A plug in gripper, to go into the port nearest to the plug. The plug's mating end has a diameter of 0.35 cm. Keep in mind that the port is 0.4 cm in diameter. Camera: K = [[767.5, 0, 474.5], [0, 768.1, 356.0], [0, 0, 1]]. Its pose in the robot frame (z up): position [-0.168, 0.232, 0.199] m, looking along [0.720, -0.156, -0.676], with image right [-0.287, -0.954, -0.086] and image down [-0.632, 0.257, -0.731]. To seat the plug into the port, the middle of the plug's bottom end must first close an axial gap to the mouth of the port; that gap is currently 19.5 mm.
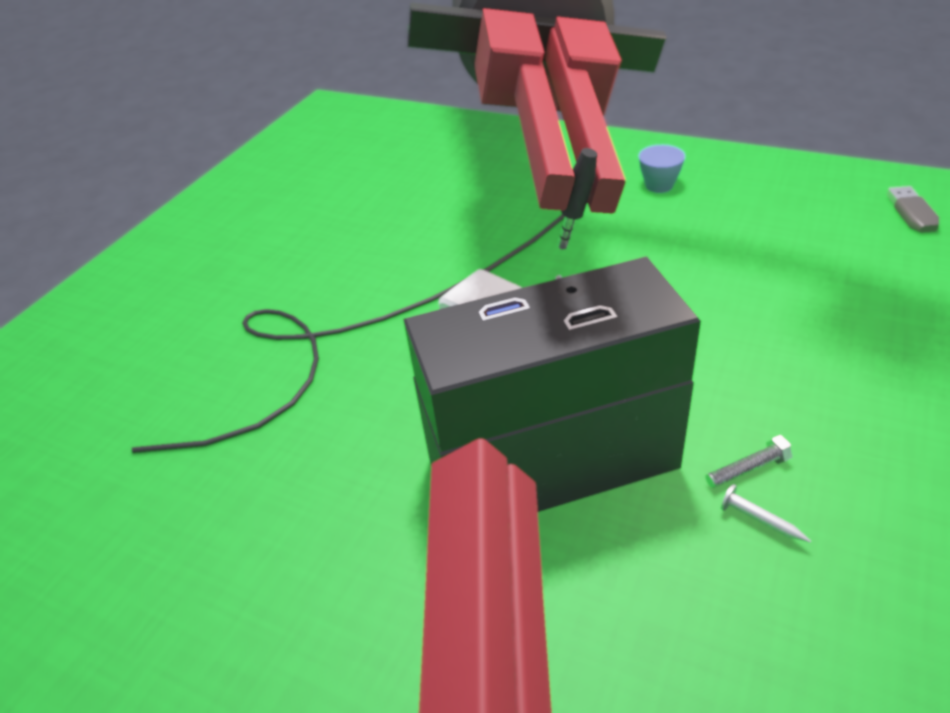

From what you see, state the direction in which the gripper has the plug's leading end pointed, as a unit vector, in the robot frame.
[0.14, 0.20, -0.97]

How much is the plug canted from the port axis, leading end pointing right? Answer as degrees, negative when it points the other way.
-14

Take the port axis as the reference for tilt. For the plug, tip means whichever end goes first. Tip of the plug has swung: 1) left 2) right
1

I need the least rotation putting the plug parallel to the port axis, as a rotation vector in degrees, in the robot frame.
[-11, 8, 0]

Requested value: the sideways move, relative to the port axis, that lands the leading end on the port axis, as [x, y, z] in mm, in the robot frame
[1.2, -3.8, 0.0]

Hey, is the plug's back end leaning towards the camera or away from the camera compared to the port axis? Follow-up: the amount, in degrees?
towards, 4°

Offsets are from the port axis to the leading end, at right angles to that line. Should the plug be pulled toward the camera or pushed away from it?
pushed

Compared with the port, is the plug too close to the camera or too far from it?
Too close

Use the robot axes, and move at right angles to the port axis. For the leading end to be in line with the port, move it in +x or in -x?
+x
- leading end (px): [561, 247]
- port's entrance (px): [571, 290]
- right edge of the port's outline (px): [577, 289]
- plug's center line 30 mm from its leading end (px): [585, 168]
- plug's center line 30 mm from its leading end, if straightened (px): [560, 163]
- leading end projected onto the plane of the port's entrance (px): [562, 294]
